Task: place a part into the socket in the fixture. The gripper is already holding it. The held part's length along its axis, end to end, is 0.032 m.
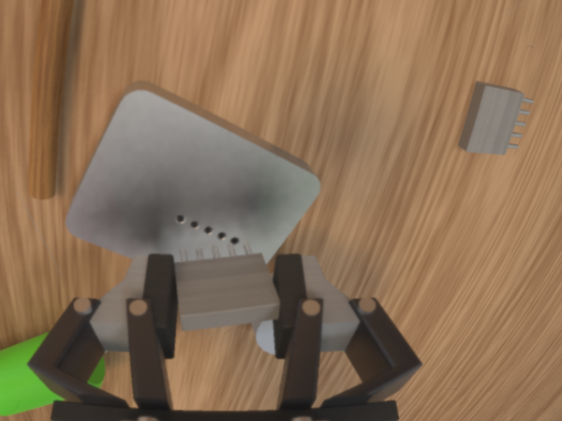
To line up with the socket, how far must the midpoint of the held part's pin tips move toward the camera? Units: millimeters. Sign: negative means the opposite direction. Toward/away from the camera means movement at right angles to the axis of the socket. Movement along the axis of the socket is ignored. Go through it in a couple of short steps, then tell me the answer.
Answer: Leading end at [214, 247], socket at [208, 230]
Gap along the axis ≈ 4.3 mm
Pushed straight in, it lands at [212, 239]
Its miss has a component of 9.7 px away from the camera
Scale that way ≈ 2.47 px/mm
Offset = 9.7 / 2.47 = 3.9 mm
Final answer: +3.9
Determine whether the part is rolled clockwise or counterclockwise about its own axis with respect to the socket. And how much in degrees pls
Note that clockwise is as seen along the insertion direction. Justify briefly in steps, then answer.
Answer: Across its leading end, its midline runs from [180, 251] to [248, 243]
Matched to the socket, that would run from [184, 235] to [243, 258]
So it's rolled about 32° counterclockwise
Final answer: Counterclockwise, 32 degrees
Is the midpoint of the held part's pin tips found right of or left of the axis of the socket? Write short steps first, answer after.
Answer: Leading end at [214, 247], socket at [208, 230]
Gap along the axis ≈ 4.3 mm
Pushed straight in, it lands at [212, 239]
Its miss has a component of 2.5 px right
Scale that way ≈ 3.07 px/mm
Offset = 2.5 / 3.07 = 0.8 mm
Final answer: Right
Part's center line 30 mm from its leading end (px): [230, 313]
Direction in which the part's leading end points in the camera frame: [-0.15, -0.47, 0.87]
